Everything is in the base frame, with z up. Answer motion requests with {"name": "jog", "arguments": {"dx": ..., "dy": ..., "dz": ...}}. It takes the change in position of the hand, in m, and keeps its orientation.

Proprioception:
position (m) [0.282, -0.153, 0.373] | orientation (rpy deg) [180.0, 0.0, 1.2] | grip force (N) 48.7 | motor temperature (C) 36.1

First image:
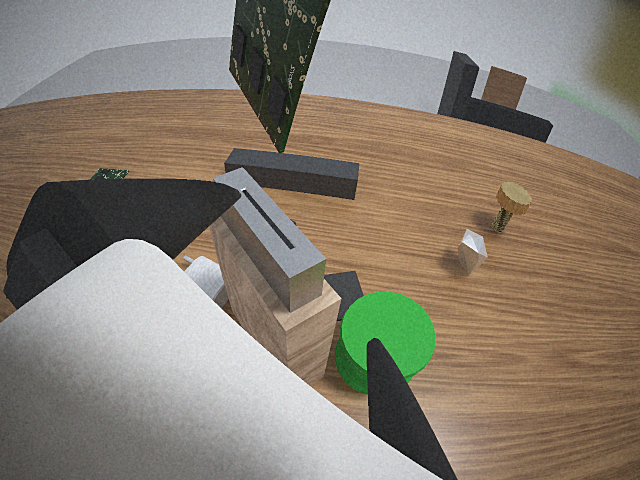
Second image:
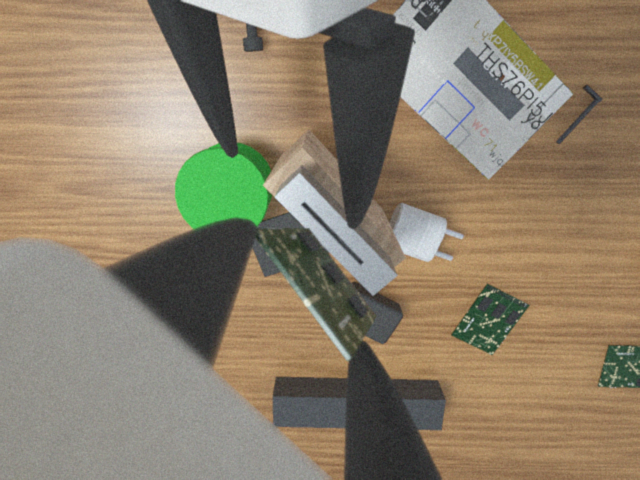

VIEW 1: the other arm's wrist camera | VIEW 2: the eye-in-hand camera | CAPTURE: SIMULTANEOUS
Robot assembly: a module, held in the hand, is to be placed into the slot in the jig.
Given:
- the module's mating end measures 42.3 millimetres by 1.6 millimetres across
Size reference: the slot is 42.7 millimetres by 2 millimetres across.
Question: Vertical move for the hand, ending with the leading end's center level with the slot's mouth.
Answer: {"name": "jog", "arguments": {"dx": 0.000, "dy": 0.000, "dz": -0.050}}

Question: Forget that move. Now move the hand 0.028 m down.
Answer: {"name": "jog", "arguments": {"dx": 0.000, "dy": 0.000, "dz": -0.028}}
